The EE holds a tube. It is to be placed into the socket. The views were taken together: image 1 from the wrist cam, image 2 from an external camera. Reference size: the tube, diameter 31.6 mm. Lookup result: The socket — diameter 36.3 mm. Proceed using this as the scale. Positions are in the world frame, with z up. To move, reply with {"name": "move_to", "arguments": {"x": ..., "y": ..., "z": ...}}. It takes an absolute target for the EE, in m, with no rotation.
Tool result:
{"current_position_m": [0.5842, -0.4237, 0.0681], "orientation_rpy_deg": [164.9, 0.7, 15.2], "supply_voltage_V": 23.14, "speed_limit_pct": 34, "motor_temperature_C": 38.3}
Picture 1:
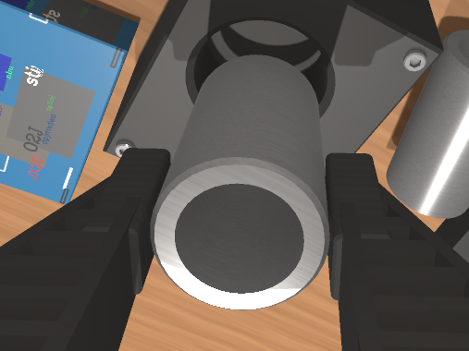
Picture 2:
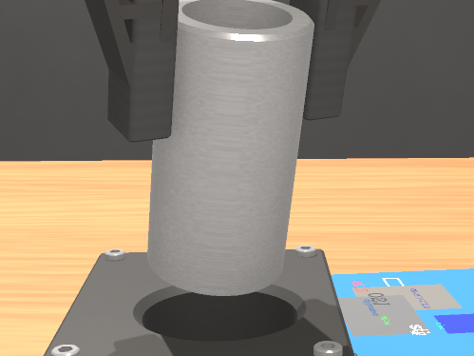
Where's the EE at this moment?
[0.5842, -0.4237, 0.0681]
